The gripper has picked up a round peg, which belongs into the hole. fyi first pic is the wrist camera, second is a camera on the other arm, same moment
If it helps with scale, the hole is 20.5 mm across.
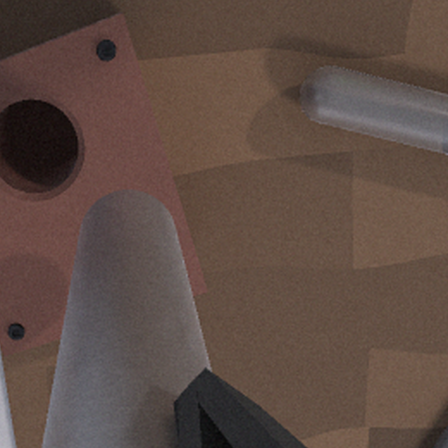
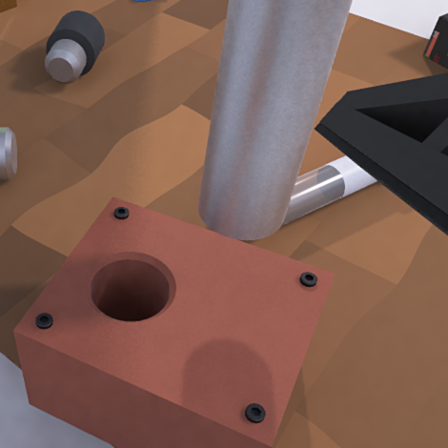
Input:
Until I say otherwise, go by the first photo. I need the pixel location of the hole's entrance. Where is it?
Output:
(32,148)
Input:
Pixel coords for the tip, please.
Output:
(127,235)
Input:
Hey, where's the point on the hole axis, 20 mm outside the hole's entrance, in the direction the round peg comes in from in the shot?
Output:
(22,165)
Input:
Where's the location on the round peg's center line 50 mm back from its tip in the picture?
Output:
(130,328)
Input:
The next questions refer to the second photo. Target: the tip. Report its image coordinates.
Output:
(239,215)
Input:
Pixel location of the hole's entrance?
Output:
(130,285)
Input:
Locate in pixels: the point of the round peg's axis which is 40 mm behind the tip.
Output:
(275,57)
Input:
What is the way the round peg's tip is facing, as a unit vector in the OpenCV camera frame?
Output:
[0.02, 0.64, 0.77]
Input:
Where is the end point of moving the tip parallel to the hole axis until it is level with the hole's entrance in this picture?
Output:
(226,272)
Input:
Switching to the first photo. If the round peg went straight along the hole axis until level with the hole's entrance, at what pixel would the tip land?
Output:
(126,211)
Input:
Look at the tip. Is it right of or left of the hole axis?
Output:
right
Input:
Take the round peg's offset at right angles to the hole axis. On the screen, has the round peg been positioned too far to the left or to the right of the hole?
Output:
It has been positioned too far to the right.
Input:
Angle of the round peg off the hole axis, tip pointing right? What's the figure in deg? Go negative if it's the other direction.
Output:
0
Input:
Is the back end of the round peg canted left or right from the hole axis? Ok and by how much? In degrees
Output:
0°
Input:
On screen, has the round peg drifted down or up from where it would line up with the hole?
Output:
Down
